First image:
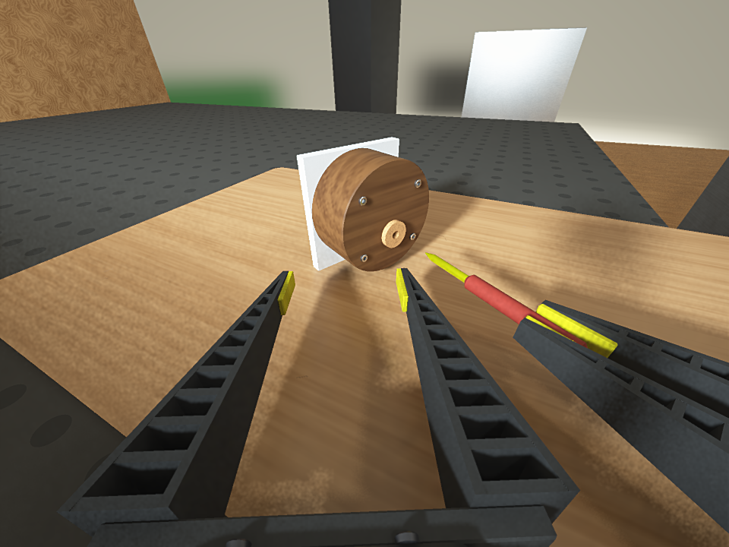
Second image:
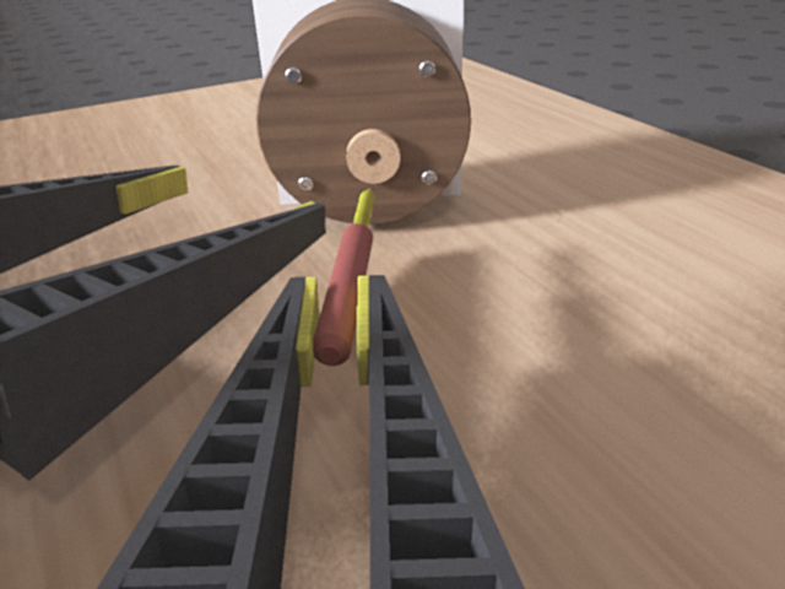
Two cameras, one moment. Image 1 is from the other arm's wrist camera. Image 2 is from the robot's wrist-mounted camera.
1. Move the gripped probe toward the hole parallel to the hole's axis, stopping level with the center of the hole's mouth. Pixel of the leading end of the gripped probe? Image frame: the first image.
(394, 235)
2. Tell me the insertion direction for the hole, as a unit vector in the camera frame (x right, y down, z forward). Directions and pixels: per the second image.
[-0.03, -0.52, 0.85]
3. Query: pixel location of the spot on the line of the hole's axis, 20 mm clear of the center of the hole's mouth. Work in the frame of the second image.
(373, 180)
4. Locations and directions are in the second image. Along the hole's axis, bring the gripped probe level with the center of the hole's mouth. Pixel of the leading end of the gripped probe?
(369, 158)
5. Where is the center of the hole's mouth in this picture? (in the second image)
(373, 158)
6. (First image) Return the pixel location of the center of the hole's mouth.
(395, 234)
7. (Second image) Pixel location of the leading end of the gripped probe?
(369, 189)
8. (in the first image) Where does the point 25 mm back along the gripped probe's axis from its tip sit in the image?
(457, 273)
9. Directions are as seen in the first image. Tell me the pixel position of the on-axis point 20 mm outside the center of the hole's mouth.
(418, 247)
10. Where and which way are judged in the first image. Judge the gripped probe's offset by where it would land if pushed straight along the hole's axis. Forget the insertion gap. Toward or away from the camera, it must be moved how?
Away from the camera
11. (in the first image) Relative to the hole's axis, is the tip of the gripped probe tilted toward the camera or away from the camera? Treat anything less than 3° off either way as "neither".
Away
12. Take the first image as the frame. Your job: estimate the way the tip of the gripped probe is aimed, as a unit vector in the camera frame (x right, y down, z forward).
[-0.54, -0.50, 0.68]
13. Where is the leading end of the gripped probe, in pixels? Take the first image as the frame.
(425, 252)
